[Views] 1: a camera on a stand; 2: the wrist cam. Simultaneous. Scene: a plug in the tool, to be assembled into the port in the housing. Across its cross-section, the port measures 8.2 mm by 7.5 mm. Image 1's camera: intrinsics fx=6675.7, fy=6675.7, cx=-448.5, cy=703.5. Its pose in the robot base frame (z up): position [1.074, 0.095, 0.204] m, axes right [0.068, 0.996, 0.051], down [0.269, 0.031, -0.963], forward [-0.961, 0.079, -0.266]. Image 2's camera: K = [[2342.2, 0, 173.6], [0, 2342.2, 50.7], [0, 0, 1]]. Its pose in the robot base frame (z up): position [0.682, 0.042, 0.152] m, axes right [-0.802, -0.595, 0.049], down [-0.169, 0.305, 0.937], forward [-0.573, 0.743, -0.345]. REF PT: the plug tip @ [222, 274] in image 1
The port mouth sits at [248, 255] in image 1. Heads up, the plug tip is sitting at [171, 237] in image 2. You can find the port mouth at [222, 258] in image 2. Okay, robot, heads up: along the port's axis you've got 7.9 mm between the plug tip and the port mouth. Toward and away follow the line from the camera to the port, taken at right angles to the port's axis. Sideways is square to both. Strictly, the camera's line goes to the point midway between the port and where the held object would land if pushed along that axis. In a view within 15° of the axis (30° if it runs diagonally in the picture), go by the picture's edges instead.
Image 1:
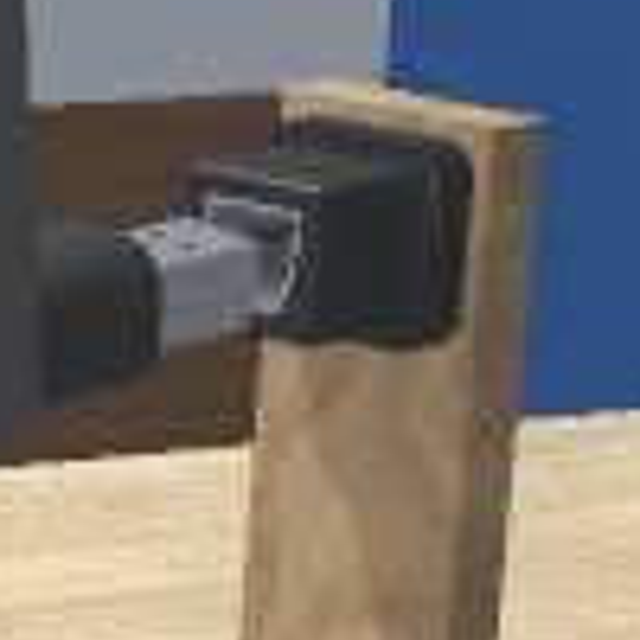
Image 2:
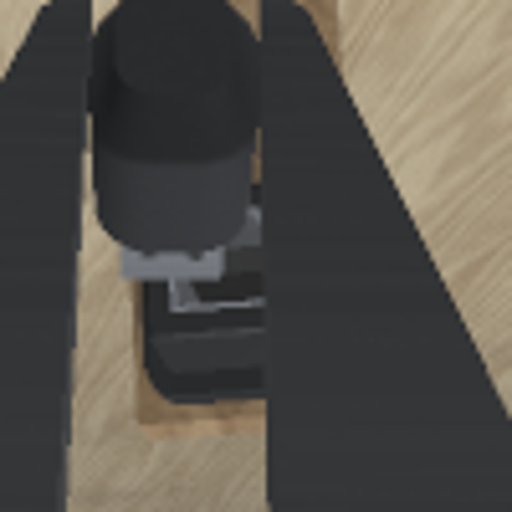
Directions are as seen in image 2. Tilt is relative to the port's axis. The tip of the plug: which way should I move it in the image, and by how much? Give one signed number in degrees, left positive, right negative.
-9°

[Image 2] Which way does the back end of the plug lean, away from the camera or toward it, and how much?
Away from the camera, 2 degrees.

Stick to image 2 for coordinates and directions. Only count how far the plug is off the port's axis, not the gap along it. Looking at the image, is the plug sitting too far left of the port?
Yes

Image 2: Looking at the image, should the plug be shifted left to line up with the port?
No
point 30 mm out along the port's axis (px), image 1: [13, 301]
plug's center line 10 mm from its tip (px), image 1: [130, 297]
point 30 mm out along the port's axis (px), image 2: [175, 152]
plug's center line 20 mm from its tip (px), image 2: [172, 139]
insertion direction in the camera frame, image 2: [0.13, 0.34, 0.93]
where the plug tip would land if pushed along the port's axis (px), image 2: [184, 261]
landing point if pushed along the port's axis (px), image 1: [282, 262]

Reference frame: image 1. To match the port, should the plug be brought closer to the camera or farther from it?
Farther

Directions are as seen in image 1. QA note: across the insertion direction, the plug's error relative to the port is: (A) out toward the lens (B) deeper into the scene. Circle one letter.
A
